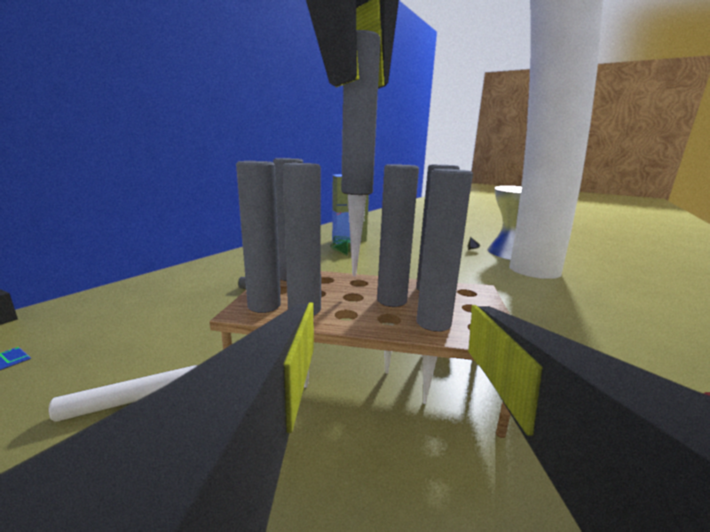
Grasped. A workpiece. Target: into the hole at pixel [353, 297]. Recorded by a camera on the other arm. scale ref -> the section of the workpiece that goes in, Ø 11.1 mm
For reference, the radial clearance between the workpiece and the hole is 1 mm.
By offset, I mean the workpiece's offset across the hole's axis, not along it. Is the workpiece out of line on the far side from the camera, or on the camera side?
On the far side from the camera, 10 mm.

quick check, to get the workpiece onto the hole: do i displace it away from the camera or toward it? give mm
toward the camera, 10 mm

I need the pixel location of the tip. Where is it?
(354, 275)

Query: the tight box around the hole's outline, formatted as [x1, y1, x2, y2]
[342, 293, 363, 301]

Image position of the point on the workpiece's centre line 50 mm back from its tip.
(357, 196)

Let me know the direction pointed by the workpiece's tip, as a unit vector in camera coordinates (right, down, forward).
[-0.03, 0.94, 0.33]

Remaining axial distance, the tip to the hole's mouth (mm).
11 mm

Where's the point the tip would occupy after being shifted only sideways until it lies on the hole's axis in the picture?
(353, 281)

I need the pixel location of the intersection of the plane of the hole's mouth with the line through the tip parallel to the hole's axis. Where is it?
(353, 291)
